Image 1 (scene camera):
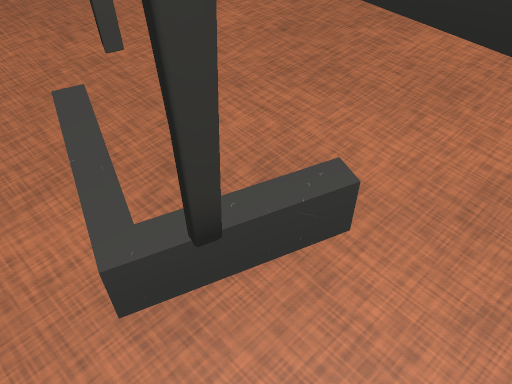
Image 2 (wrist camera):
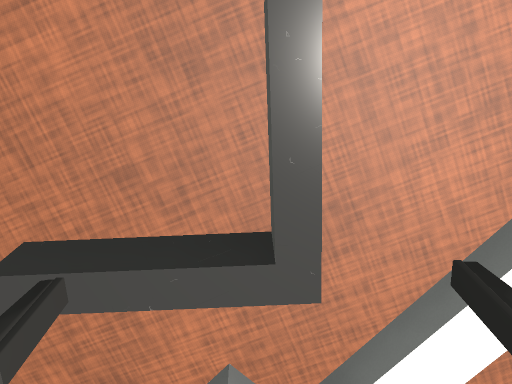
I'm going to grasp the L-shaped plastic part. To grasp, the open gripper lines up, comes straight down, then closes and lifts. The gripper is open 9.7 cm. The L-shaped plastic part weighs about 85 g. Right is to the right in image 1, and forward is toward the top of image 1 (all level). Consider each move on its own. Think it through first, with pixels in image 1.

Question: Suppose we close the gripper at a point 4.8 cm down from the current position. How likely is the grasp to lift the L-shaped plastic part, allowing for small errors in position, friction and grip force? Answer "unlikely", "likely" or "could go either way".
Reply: Open fingertips: (138, 147) and (214, 323)
Their height above the table: 1.9 cm
Way in: clear.
The fingers overlap it by 1.1 cm from their tips.
Width at the pads: 1.5 cm
Once gripped, the pads press on it head-on.
Weight: about 85 g
Center of mass: (160, 202), 3.0 cm horizontally from the middle of where it's gripped
The pads can hold that.
Answer: likely

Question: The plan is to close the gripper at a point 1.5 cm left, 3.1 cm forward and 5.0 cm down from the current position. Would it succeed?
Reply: Open fingertips: (121, 111) and (181, 251)
Their height above the table: 1.6 cm
Way in: a finger hits the L-shaped plastic part at (168, 231).
Answer: No

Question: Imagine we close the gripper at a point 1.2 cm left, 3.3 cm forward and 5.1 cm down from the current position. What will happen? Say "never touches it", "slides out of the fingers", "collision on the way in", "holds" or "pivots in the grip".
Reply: Open fingertips: (128, 110) and (190, 247)
Their height above the table: 1.6 cm
Way in: a finger hits the L-shaped plastic part at (178, 228).
Answer: collision on the way in
